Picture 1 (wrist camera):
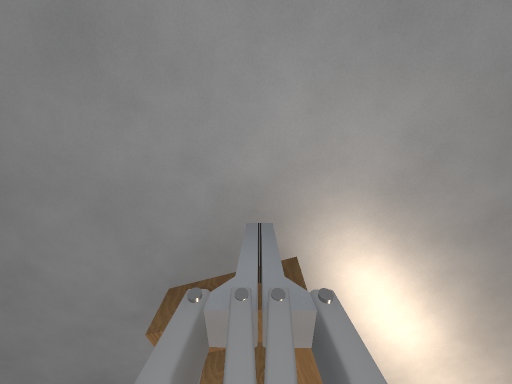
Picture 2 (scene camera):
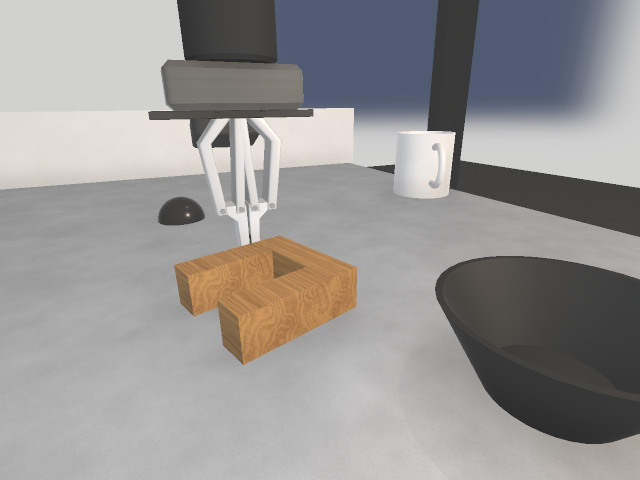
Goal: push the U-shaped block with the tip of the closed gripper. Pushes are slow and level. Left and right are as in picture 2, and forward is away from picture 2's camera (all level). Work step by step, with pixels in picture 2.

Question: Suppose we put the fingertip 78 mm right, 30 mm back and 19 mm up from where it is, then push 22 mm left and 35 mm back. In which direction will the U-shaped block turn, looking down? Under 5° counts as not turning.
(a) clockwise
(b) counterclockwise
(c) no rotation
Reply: Center of mass: (272, 283)
Path: (336, 250) to (308, 268)
Looking along the push, its line passes 20 mm left of the center of mass.
Pushing on the left turns it clockwise.
Answer: a
